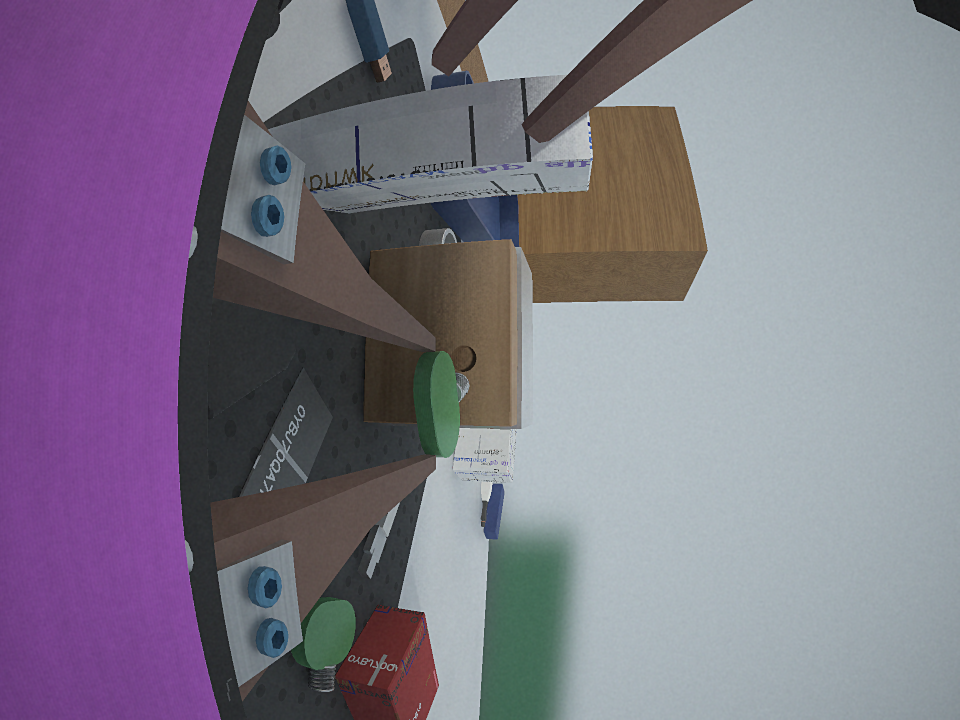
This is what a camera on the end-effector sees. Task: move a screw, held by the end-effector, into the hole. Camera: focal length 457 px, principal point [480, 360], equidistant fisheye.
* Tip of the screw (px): [457, 384]
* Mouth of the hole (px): [463, 358]
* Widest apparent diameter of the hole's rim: 27 px
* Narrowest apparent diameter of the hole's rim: 25 px
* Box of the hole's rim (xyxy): [450, 345, 476, 371]
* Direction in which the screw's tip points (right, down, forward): [0.24, -0.27, 0.93]
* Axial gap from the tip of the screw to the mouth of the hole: 1.8 mm
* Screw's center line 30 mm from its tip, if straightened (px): [432, 380]
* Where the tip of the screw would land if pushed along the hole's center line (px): [458, 384]
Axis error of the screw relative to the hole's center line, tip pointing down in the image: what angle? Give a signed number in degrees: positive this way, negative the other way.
-21
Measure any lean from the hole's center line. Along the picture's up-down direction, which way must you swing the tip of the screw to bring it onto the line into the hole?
Downward
